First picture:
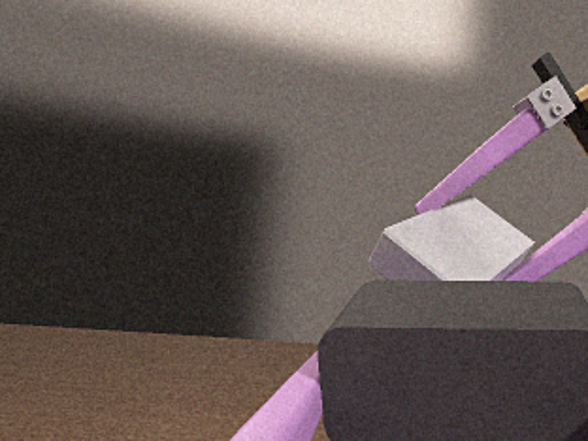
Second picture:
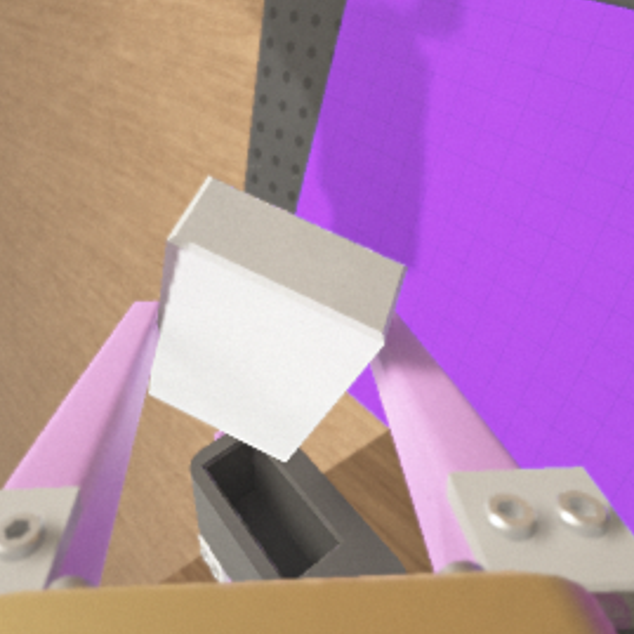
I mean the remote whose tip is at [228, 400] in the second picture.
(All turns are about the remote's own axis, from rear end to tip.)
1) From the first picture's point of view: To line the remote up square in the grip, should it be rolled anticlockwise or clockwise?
clockwise
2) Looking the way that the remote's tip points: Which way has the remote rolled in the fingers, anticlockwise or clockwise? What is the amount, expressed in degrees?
25 deg clockwise
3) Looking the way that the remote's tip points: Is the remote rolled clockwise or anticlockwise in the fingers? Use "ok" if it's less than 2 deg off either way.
clockwise
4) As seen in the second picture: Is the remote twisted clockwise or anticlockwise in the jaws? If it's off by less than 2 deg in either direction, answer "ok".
clockwise
